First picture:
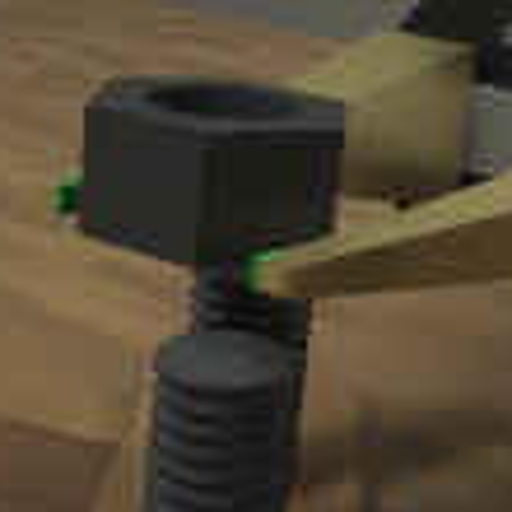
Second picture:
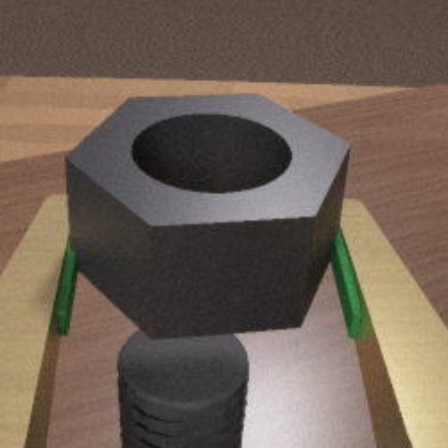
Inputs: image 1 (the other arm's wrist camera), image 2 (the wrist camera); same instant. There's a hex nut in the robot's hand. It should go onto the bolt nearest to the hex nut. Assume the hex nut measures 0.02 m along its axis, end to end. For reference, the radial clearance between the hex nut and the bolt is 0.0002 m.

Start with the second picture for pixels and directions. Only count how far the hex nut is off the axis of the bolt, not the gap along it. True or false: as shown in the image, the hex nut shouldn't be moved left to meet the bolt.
False
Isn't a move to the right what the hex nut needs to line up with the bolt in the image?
No
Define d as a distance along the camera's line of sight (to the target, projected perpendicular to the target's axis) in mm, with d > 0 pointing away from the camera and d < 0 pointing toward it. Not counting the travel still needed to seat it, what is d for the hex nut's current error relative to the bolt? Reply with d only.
2.5
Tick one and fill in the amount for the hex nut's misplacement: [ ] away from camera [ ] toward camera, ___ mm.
Away from camera, 2.5 mm
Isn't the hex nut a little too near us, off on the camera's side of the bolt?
No
